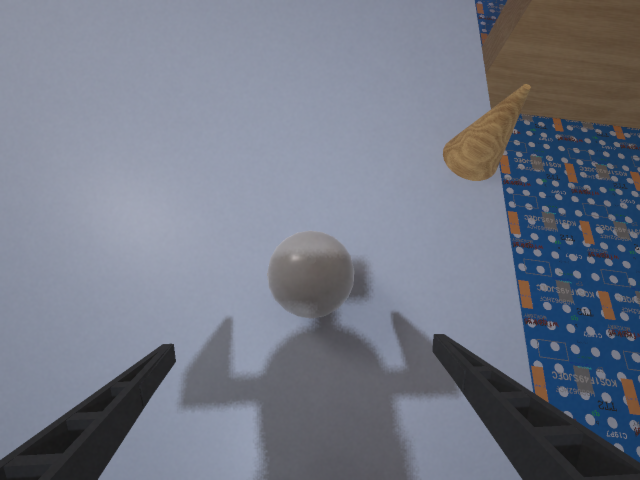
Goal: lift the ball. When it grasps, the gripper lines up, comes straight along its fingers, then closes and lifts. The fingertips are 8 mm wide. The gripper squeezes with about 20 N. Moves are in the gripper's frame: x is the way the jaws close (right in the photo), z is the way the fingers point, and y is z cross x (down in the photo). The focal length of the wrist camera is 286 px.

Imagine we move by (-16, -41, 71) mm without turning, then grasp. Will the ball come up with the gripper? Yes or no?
No

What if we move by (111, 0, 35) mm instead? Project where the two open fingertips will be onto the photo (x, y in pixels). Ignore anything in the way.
(410, 307) and (597, 301)

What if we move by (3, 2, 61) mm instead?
(223, 297) and (394, 292)
